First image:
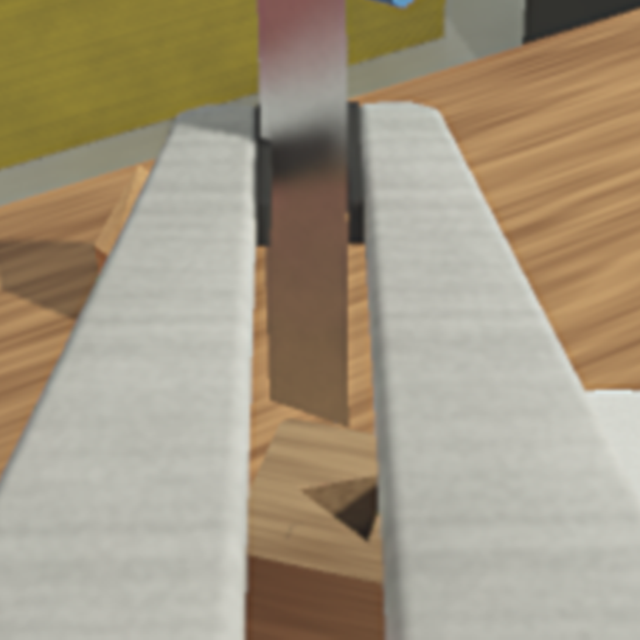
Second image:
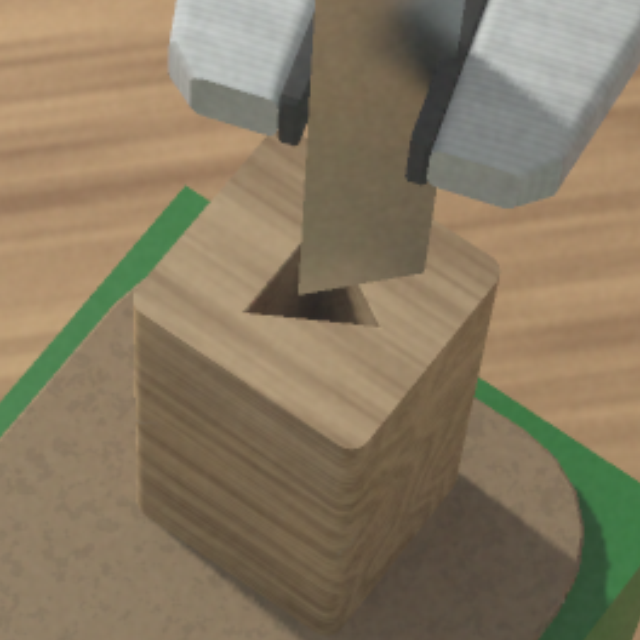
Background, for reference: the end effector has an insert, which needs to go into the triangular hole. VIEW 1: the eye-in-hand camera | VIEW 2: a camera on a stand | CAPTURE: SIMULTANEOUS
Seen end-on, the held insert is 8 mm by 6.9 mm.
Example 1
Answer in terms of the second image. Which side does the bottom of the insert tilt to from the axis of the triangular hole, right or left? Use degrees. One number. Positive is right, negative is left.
1

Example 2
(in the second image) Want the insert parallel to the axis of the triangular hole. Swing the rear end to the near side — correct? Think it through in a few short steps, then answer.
Bottom at (353, 250)
20 mm back along its center line: (368, 95)
If it were straight, that would be at (374, 77)
The difference has a component of 18.2 px to the near side
At about 15.25 px/mm, that's 18.2 / 15.25 = 1.2 mm
Its rear end leans asin(1.2 / 20) = 3° that way, so its bottom points to the far side
=> No

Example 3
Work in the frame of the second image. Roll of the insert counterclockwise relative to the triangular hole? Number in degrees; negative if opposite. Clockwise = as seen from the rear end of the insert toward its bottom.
17

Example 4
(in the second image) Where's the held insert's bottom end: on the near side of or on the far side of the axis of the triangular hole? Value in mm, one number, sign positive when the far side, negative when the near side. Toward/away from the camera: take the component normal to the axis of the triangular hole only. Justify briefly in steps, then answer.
The second image: bottom at (353, 250), triangular hole at (316, 284)
The first image: bottom at (321, 399), triangular hole at (352, 499)
Let g be the gap along the axis, d the offset away from the second image's camera, and s the offset to the right in the second image
s ≈ 2.1 mm
In the second image it looks 2.3 mm out along the axis: 0.48 g + 0.88 d - 0.01 s = 2.3
In the first image it looks 8.6 mm out along the axis: 0.71 g - 0.68 d - 0.18 s = 8.6
Solving: g = 10.0 mm, d = -2.8 mm
=> -2.8
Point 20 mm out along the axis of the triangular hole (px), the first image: (353, 326)
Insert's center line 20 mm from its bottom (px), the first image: (318, 207)
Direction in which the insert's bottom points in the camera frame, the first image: [0.00, 0.91, 0.42]
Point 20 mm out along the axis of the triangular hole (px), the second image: (332, 124)
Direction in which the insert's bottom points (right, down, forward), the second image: [0.03, 0.31, 0.95]
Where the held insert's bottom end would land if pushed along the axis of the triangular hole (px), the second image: (345, 325)
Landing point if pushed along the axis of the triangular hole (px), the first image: (322, 482)

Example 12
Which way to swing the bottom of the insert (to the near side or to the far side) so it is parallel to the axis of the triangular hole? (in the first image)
Far side

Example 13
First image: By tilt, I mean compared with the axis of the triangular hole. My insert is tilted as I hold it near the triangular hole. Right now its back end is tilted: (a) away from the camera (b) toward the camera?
a
